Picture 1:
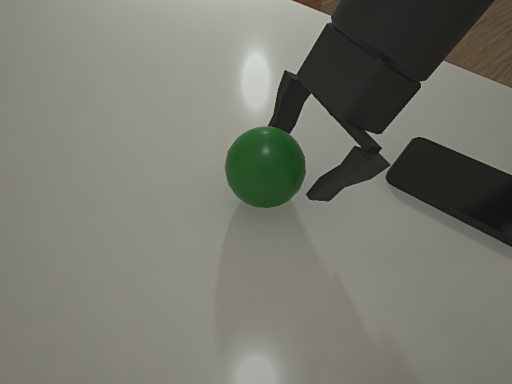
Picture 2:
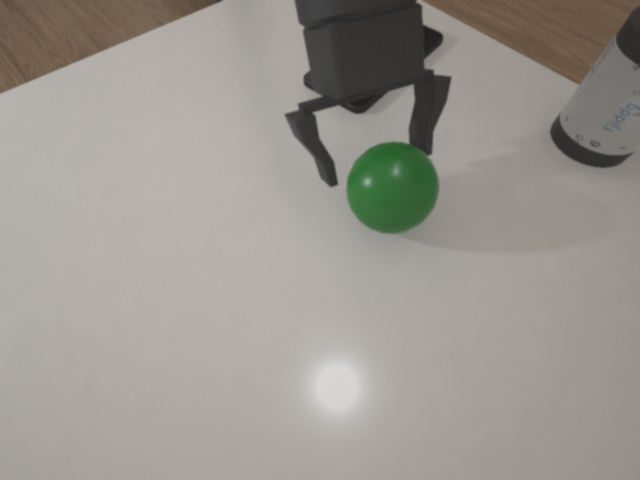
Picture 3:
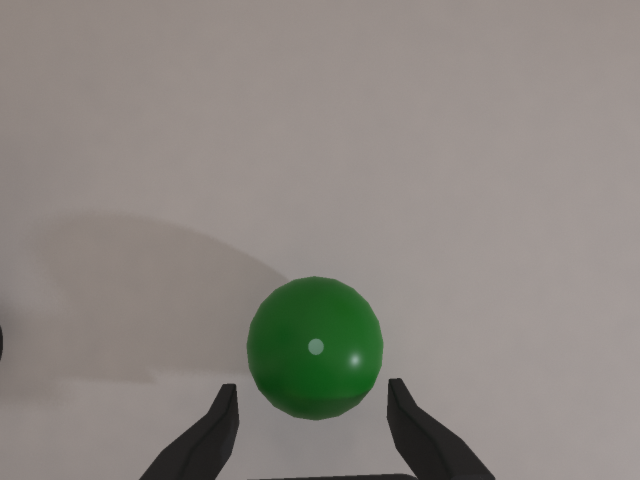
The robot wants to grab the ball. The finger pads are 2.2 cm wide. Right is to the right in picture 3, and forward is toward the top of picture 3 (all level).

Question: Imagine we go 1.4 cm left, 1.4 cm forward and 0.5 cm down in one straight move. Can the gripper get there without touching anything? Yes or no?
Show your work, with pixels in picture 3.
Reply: Path of the gripper's tip: (313, 402) to (284, 367)
Height above the table: 2.6 cm to 2.1 cm
After 0.7 cm, a finger hits the ball at (377, 368).
Answer: No
